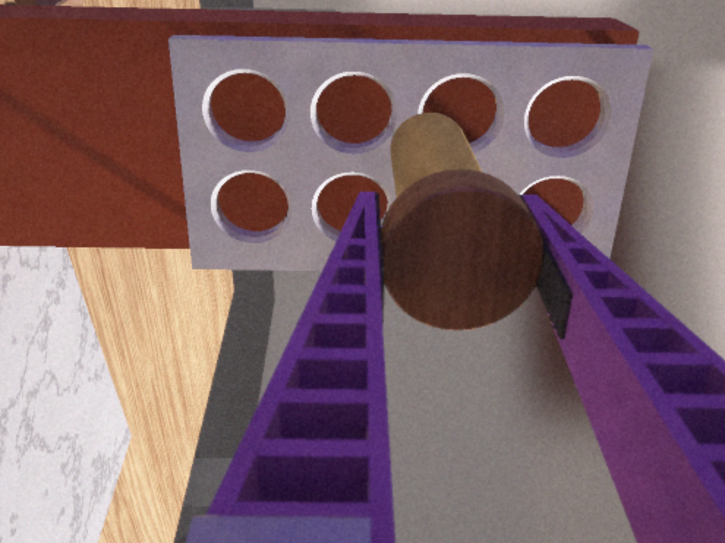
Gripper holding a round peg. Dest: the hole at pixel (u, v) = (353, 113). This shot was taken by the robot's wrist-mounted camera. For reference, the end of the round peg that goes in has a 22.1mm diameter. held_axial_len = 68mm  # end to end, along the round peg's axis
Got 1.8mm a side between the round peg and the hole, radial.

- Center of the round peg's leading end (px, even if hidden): (427, 147)
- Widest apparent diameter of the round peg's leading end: 64 px
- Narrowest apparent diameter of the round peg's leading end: 59 px
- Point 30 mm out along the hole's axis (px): (352, 147)
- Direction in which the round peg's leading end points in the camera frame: [-0.01, -0.37, 0.93]
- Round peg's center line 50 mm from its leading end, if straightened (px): (449, 231)
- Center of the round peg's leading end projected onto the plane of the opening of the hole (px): (419, 114)
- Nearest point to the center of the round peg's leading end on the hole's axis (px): (352, 146)
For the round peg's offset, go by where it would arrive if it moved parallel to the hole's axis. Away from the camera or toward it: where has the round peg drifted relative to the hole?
Away from it
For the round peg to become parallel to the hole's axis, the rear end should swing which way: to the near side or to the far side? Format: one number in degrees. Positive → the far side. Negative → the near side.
2
